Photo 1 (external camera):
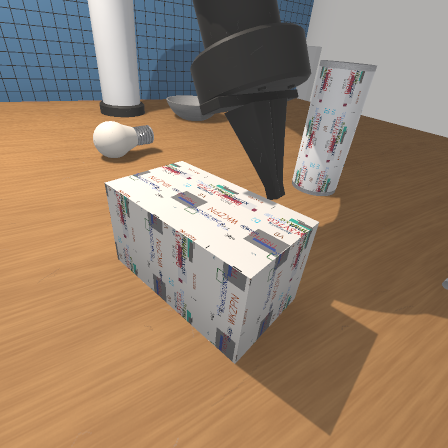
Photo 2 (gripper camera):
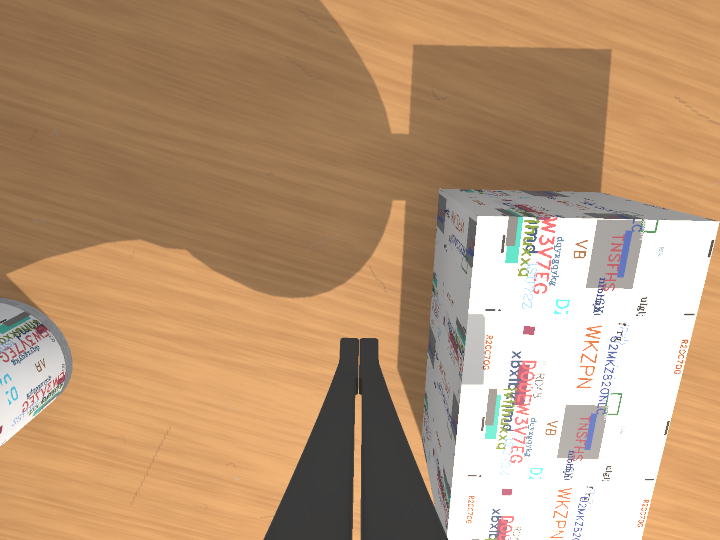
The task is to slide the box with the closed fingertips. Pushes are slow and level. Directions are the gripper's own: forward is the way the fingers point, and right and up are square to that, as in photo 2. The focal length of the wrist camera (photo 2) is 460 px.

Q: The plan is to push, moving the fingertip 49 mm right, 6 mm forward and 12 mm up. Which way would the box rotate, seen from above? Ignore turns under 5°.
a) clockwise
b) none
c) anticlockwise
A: a
